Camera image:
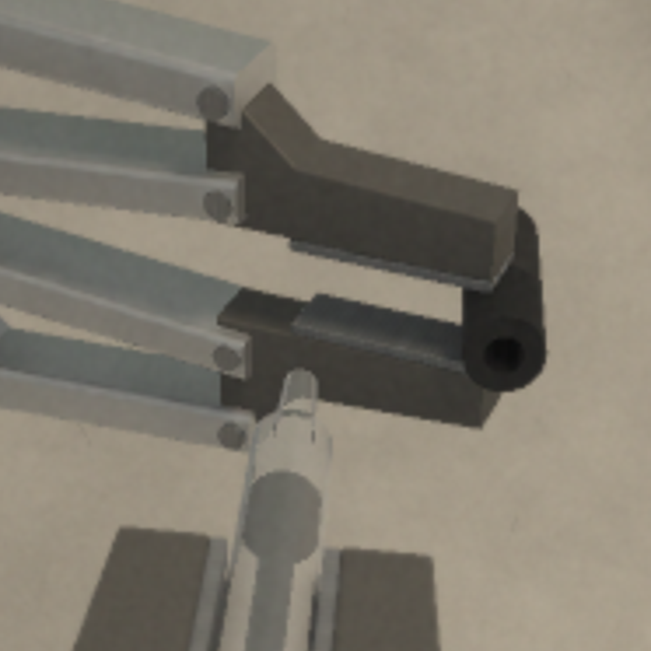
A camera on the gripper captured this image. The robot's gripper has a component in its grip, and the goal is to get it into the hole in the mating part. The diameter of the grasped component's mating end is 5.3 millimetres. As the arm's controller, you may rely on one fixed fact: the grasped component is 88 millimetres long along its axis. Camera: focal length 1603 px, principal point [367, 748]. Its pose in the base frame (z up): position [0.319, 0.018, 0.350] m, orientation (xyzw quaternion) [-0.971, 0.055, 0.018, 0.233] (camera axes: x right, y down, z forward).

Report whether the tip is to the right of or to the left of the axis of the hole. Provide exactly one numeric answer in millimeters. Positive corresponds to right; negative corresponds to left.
-27.8

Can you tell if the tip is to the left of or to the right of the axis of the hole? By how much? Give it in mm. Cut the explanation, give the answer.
Left, 27.8 mm

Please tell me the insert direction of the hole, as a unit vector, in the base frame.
[0.12, 0.93, -0.34]

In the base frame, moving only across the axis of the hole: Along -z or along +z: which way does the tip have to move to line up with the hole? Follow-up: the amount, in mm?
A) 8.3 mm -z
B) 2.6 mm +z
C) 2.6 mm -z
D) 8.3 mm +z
A

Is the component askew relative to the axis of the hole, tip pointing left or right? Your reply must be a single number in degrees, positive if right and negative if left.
-1

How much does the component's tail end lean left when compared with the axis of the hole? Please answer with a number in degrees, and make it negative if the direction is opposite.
-1

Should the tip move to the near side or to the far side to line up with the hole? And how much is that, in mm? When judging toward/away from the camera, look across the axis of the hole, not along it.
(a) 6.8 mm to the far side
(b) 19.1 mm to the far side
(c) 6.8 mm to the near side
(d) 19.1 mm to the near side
a

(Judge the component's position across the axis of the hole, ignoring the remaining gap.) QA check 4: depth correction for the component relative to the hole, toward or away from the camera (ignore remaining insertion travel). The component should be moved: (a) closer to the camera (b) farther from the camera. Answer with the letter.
b

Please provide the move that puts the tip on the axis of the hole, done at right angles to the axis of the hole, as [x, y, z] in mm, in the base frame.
[26.7, -6.3, -8.3]

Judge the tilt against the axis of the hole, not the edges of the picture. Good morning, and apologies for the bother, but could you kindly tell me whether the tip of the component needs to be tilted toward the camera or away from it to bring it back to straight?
Toward
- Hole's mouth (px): [504, 355]
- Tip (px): [300, 384]
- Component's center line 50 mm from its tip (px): [273, 585]
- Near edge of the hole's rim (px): [506, 336]
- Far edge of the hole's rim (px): [502, 373]
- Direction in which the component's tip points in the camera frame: [0.03, -0.61, 0.79]
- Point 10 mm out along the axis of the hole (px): [505, 391]
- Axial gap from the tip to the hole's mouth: 22.0 mm
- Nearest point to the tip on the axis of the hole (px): [507, 438]
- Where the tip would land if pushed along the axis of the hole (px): [312, 303]
